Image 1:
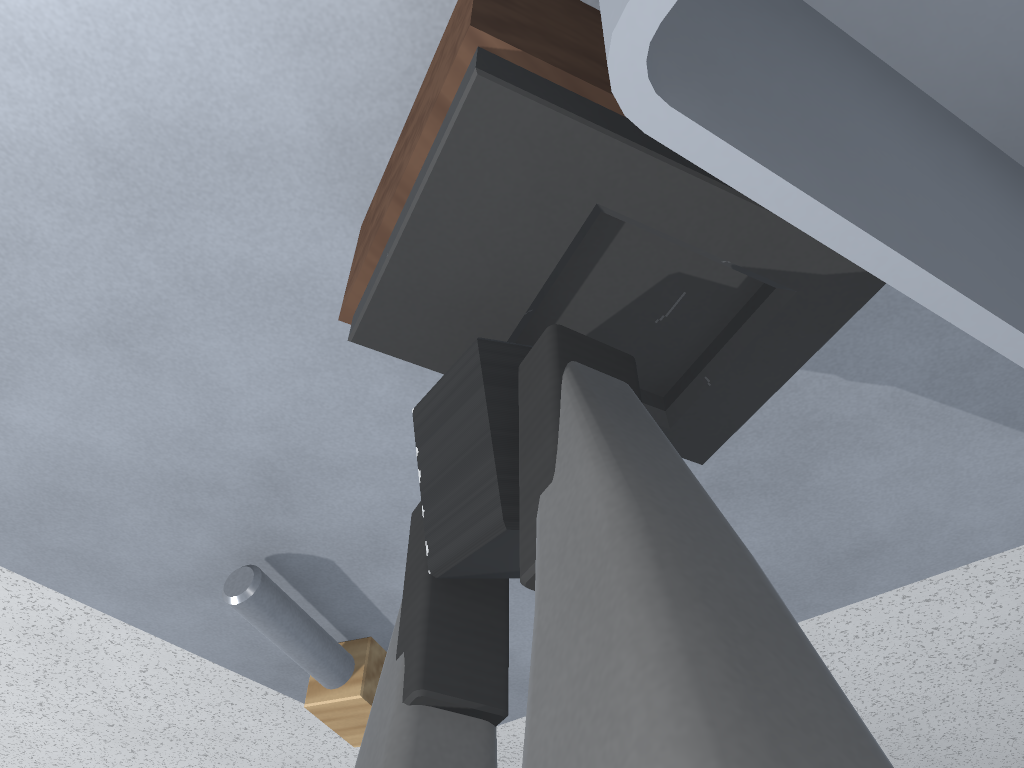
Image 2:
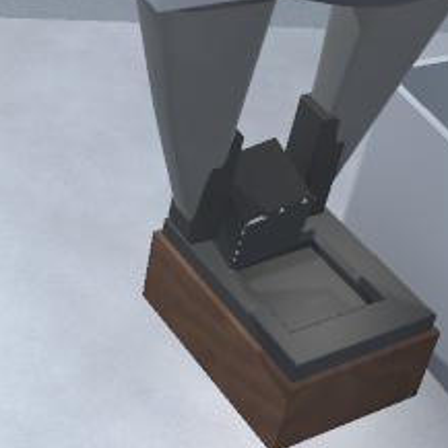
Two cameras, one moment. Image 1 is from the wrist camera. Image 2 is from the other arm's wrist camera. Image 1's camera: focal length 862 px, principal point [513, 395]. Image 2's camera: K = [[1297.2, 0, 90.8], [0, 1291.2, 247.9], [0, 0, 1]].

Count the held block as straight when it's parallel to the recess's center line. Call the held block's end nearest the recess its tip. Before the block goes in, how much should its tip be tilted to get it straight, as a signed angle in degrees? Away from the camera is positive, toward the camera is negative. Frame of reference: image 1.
+19°
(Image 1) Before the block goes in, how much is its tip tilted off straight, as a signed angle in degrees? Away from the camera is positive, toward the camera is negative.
-19°
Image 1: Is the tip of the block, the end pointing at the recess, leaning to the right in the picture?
No
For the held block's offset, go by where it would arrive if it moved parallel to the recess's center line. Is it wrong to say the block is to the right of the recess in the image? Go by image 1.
Yes
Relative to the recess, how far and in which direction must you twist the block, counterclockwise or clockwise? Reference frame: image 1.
Twist it 3° counterclockwise.
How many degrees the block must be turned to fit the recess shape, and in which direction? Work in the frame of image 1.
3° counterclockwise
